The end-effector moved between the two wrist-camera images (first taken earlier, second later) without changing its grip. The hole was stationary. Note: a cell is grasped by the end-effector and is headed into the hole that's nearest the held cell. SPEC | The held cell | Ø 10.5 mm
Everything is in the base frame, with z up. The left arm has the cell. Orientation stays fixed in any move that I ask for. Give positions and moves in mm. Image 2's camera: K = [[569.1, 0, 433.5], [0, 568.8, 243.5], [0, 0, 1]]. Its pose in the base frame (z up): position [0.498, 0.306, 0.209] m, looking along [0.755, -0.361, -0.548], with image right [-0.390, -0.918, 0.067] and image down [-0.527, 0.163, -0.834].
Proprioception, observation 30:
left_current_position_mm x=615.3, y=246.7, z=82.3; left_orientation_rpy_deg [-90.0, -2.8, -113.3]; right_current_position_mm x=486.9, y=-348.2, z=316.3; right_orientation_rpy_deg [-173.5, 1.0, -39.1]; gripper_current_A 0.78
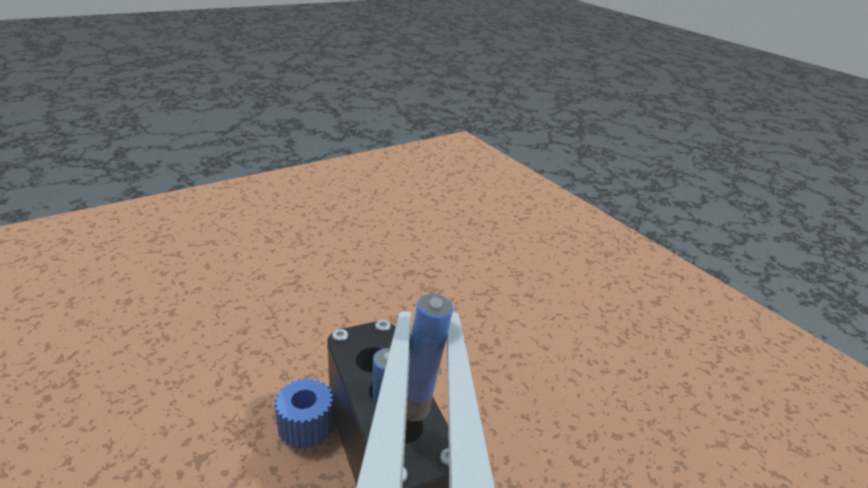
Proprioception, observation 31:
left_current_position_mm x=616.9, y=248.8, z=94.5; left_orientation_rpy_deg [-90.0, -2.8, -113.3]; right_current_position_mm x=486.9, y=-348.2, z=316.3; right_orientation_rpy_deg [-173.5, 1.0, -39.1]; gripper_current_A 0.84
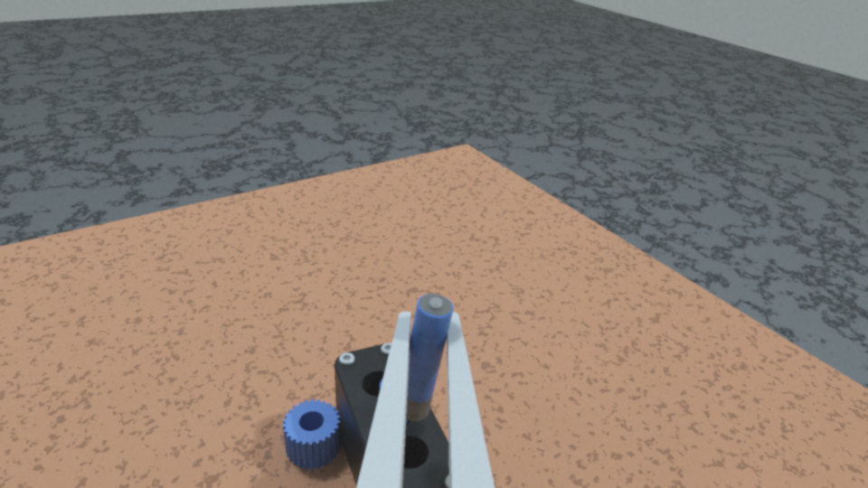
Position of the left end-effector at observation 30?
x=615.3, y=246.7, z=82.3
